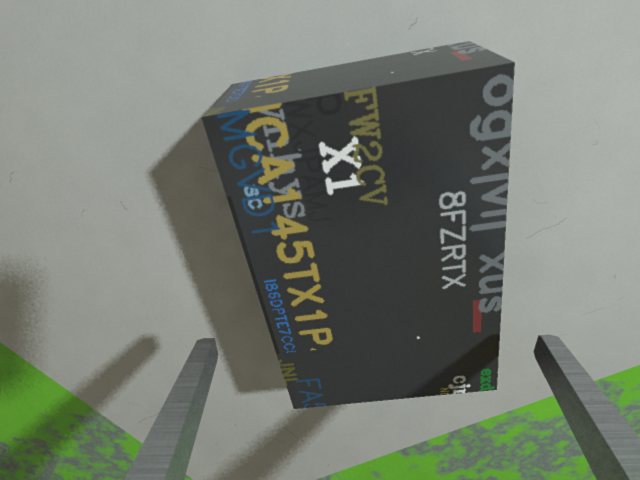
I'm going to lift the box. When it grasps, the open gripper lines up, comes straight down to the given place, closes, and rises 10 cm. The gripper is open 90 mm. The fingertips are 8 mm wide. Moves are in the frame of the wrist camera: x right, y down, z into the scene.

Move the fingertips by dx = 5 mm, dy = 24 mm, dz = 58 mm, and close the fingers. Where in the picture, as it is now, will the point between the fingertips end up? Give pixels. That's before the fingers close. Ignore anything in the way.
(368, 368)

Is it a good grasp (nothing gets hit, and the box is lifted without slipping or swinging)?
No
